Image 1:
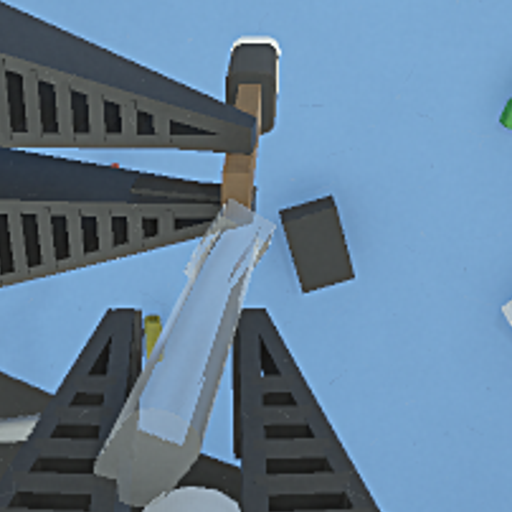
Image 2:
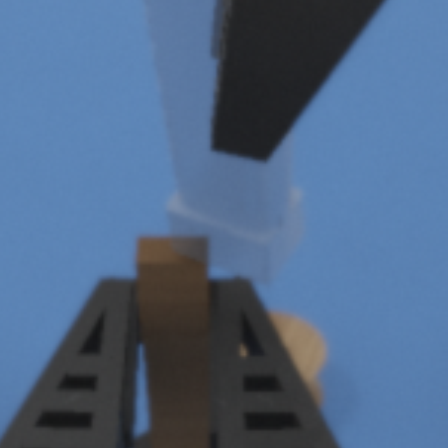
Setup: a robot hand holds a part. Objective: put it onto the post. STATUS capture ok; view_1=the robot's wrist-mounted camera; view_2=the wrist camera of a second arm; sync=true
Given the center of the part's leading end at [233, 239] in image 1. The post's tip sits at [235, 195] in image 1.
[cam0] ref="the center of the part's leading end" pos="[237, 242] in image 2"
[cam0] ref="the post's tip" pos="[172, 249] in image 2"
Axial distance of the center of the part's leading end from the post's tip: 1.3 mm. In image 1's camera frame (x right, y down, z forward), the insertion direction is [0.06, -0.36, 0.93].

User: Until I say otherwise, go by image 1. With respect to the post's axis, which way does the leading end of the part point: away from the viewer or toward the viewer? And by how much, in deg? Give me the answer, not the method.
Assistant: 3° away

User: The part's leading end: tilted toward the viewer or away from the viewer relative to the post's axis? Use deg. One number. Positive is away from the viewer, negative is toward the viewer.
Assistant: 3

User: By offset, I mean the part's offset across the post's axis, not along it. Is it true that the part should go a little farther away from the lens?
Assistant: No

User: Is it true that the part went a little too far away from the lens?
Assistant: Yes

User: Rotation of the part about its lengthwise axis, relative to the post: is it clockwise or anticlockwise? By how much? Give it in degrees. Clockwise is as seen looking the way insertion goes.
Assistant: 30° clockwise

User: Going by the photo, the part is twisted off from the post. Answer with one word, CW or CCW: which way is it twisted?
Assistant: CW

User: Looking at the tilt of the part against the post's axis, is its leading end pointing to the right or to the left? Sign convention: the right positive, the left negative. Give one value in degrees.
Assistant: 6

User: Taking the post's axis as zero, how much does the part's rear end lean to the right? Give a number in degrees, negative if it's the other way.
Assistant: -6

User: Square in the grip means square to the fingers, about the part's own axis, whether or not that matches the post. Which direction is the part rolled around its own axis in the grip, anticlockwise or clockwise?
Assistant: clockwise

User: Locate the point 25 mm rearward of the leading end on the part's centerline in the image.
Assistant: [207, 306]

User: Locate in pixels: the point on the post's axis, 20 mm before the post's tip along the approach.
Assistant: [227, 251]

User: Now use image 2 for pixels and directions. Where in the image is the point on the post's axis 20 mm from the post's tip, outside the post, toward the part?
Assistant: [166, 127]

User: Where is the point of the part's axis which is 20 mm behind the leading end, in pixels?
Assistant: [228, 130]

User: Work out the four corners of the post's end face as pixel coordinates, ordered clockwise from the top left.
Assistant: [137, 236], [208, 235], [208, 262], [134, 262]

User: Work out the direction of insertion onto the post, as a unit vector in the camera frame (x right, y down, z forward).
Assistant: [0.01, 0.86, 0.51]

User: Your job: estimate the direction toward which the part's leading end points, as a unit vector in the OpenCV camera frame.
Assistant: [0.07, 0.80, 0.60]

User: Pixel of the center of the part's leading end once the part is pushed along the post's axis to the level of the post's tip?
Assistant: [237, 250]

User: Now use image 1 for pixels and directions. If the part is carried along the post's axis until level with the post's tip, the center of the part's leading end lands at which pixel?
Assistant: [234, 235]
